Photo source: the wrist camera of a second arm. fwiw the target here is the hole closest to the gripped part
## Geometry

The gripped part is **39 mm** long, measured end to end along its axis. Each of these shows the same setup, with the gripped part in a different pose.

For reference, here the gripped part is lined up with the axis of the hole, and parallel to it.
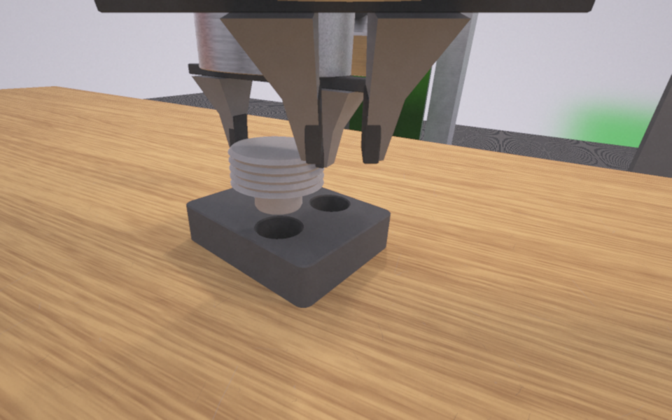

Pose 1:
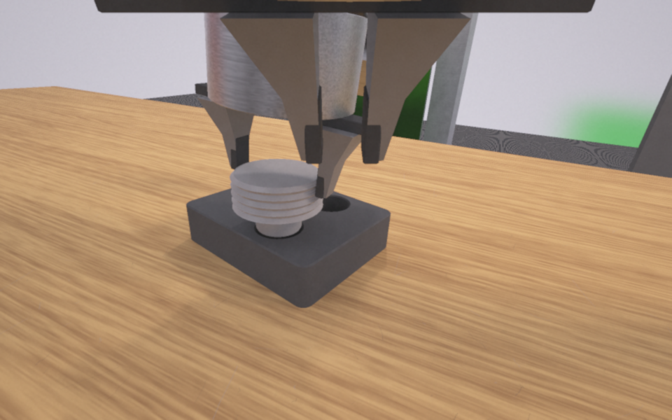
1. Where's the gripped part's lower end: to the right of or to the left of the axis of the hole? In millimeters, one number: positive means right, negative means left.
0

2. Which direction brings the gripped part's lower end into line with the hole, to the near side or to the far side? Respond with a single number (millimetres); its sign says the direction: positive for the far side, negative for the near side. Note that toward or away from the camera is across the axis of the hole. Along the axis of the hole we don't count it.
0

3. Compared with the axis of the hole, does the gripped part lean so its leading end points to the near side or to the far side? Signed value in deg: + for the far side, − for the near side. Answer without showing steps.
0

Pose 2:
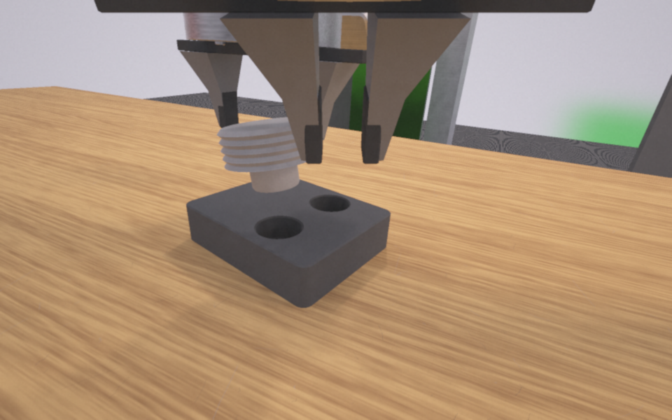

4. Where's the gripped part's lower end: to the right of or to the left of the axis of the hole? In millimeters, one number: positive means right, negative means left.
-1

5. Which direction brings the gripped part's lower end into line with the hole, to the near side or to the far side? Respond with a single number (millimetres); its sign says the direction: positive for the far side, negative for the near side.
-2

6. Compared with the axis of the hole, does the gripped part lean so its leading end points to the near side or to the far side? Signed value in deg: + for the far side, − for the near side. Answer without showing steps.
-5

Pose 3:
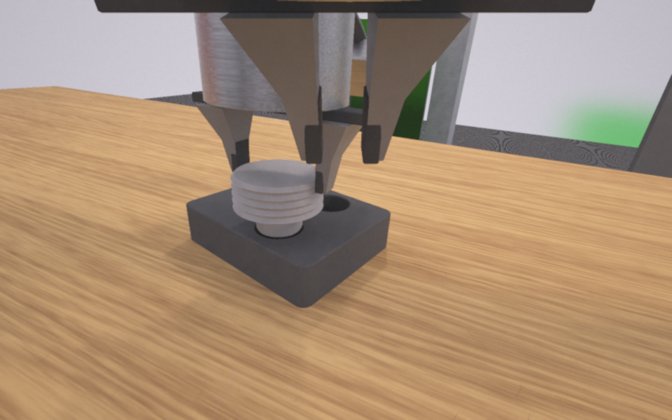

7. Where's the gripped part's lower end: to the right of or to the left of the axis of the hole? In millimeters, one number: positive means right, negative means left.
0

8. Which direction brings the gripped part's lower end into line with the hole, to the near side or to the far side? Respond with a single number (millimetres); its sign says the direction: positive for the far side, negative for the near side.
0

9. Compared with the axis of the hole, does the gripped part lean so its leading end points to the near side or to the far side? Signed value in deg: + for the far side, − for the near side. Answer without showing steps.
0

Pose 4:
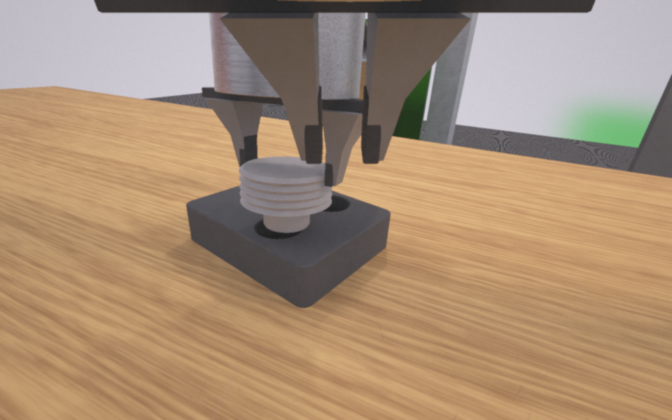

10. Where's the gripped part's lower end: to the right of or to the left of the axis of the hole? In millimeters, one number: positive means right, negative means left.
5

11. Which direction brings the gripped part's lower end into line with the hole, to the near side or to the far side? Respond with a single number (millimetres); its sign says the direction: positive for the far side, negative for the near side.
3

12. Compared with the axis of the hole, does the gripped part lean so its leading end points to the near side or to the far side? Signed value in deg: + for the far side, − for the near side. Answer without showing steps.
-4
